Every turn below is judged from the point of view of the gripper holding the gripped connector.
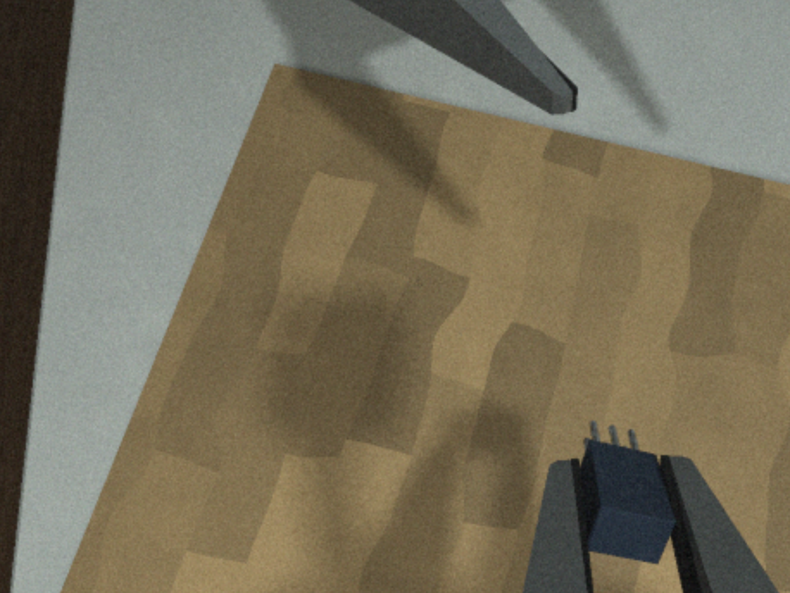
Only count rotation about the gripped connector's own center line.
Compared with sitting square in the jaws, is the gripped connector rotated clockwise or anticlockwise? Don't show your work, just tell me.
clockwise

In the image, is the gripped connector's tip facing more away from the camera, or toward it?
away

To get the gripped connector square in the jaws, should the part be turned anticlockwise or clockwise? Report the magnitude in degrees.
anticlockwise, 17°
